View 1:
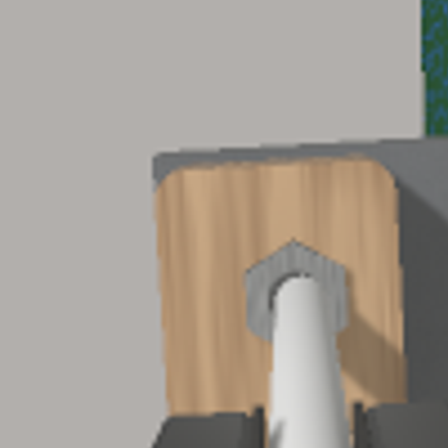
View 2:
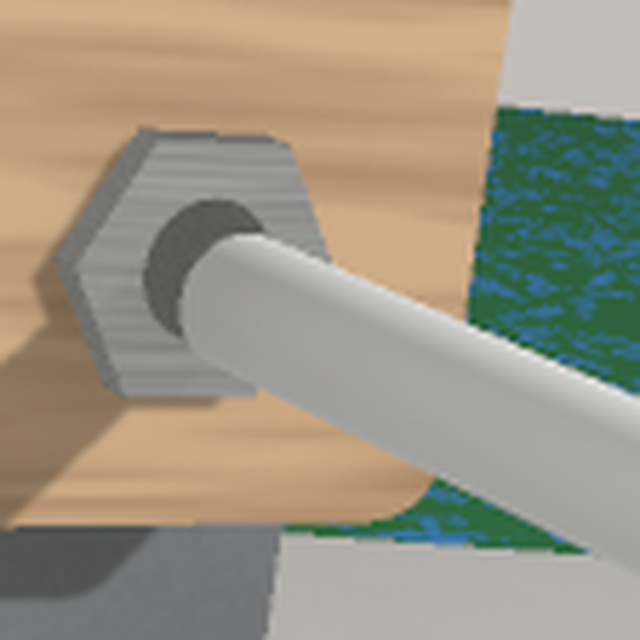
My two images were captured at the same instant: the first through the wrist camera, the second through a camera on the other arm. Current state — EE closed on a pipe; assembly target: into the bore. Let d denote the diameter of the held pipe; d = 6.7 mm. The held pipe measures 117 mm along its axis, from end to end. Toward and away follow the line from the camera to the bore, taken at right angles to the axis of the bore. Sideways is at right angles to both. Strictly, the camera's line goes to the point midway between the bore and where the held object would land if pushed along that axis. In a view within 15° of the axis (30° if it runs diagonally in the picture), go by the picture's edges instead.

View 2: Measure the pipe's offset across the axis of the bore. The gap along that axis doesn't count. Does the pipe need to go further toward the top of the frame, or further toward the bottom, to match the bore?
Further toward the top
